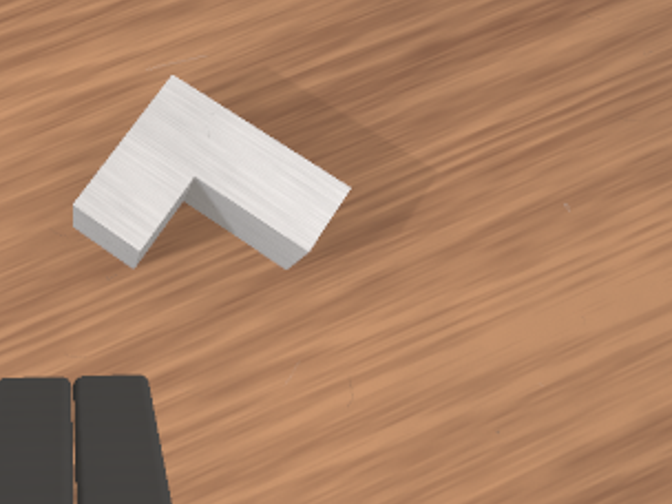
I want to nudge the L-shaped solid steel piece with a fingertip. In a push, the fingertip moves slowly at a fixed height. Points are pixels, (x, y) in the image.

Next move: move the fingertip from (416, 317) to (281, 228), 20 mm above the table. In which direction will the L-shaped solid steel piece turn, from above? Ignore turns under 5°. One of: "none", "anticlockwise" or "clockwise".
none

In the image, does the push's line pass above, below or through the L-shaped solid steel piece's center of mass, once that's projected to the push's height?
Through it

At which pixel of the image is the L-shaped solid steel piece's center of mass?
(199, 182)

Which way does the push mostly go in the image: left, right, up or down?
left
